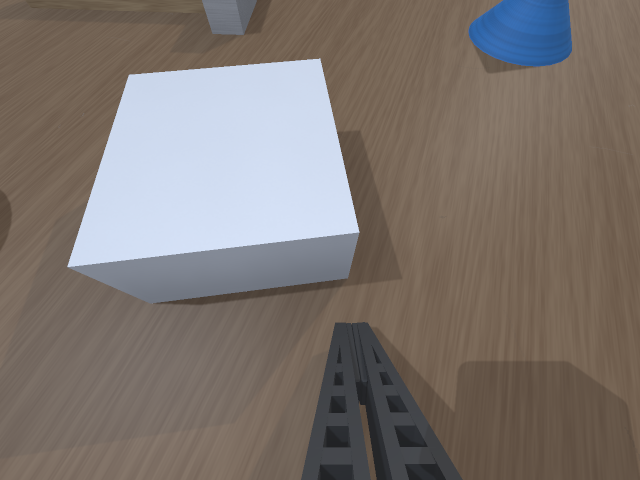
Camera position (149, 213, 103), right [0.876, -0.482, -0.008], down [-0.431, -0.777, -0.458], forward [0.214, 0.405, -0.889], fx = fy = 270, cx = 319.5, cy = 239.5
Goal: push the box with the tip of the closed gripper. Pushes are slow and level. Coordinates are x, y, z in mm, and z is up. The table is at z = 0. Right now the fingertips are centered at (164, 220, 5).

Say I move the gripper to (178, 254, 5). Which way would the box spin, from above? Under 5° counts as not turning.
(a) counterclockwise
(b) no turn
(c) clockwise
a

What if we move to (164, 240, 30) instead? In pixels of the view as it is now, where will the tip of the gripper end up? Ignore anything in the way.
(323, 259)
